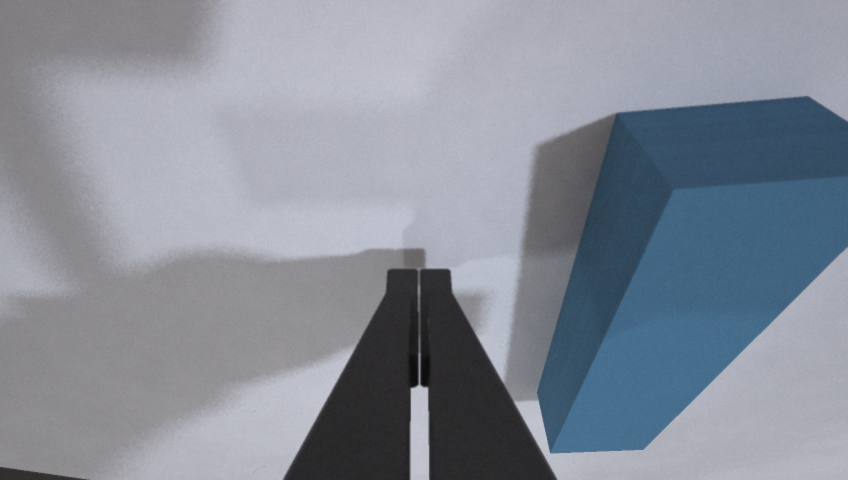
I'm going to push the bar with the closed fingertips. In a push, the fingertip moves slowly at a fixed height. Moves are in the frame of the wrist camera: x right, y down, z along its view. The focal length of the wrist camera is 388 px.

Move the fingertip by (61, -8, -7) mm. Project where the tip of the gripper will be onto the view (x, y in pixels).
(688, 256)

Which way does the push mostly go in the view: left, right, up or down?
right

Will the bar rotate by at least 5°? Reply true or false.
true
